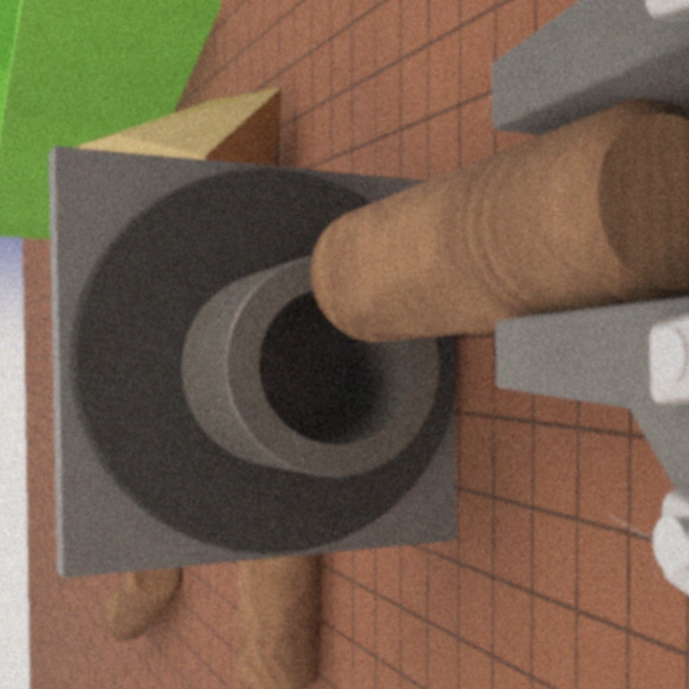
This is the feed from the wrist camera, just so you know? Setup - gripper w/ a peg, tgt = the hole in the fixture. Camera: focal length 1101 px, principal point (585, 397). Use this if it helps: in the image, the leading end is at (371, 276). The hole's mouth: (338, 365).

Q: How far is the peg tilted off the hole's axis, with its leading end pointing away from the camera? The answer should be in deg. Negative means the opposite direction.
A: 0
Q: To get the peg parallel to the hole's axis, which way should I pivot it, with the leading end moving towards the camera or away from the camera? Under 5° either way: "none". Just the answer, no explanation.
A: none
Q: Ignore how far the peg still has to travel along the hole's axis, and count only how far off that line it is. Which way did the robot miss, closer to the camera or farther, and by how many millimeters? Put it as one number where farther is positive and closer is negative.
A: +7.5 mm
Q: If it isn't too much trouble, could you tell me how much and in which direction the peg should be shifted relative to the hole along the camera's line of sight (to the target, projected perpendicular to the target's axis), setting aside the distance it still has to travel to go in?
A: 7.5 mm toward the camera
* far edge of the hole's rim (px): (411, 352)
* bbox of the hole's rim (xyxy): [259, 286, 411, 444]
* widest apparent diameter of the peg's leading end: 108 px
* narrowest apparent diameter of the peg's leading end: 99 px
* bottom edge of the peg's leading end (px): (381, 329)
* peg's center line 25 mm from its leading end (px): (437, 260)
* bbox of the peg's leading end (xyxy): [319, 223, 420, 329]
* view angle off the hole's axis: 19°
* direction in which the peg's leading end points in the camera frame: [-0.53, 0.00, 0.85]
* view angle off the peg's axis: 22°
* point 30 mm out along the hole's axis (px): (414, 360)
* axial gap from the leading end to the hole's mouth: 1.4 mm
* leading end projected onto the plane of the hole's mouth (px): (368, 277)
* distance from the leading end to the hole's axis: 15.0 mm
